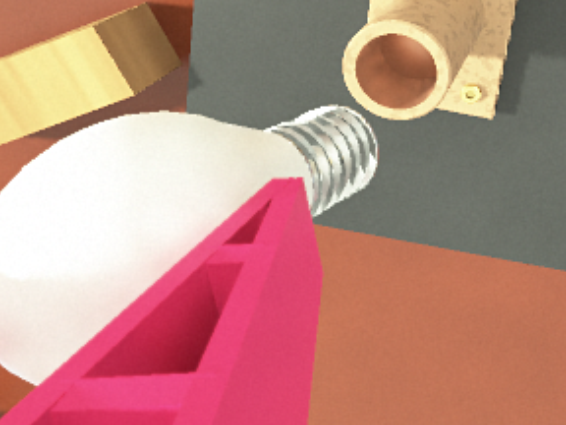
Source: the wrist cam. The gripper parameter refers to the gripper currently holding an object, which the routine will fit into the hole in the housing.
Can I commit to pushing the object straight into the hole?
No. Tilt the object's back end 18° right and 9° toward the bottom of the picture, pivoting on its leading end. Then push it straight in.
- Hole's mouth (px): [396, 72]
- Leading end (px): [343, 147]
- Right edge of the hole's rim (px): [437, 71]
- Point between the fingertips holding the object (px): [160, 234]
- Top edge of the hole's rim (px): [392, 33]
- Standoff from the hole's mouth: 24 mm
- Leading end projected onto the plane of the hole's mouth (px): [399, 74]
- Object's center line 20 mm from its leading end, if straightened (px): [266, 247]
